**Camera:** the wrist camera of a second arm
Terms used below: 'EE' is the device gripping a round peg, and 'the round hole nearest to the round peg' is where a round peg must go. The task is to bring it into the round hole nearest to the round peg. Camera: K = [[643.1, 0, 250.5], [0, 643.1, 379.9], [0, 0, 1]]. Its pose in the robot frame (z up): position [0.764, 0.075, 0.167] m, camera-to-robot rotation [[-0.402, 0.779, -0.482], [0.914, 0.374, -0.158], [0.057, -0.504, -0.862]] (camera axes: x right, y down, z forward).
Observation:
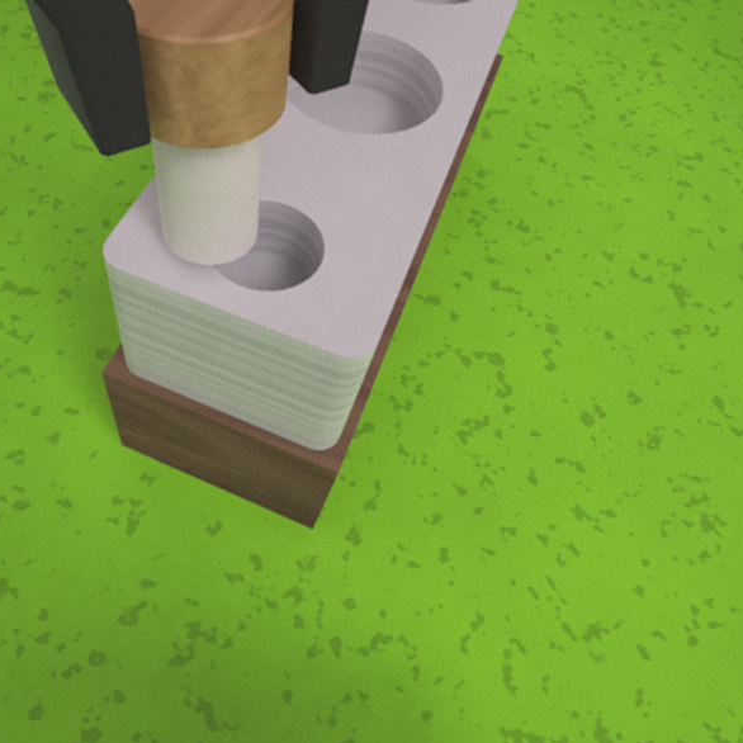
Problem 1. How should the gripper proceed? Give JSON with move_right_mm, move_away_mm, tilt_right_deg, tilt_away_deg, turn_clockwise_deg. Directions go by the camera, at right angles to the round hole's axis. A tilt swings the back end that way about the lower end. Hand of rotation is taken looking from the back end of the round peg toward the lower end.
{"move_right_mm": 10.3, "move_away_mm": -1.2, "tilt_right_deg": 2, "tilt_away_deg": -4, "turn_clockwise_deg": 0}
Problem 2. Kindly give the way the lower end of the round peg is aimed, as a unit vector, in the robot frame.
[0.05, 0.07, -1.00]
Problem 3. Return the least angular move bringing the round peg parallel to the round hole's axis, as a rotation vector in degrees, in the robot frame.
[-4, 3, 0]
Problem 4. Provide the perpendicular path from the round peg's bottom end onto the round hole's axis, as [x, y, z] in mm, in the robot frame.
[-2.8, 9.9, 0.0]
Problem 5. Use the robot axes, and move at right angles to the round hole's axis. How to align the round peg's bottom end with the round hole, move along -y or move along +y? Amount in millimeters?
9.9 mm +y
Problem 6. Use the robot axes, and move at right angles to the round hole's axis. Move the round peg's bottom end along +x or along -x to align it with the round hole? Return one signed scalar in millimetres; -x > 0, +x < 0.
2.8
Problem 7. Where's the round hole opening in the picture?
(265, 243)
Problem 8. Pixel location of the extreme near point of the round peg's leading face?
(207, 264)
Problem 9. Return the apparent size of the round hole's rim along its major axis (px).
119
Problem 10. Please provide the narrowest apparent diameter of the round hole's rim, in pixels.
90
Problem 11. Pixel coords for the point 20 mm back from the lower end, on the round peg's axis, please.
(206, 135)
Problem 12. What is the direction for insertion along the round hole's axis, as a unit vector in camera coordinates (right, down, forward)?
[-0.06, 0.50, 0.86]
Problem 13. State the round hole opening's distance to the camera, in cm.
12.2 cm
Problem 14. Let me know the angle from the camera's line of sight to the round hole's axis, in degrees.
43
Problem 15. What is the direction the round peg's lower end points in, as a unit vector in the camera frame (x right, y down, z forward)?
[-0.02, 0.57, 0.82]
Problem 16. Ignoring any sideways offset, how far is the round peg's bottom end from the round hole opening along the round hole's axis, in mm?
1.2 mm
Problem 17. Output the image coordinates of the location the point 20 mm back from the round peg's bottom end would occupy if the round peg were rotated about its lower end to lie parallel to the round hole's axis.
(210, 141)
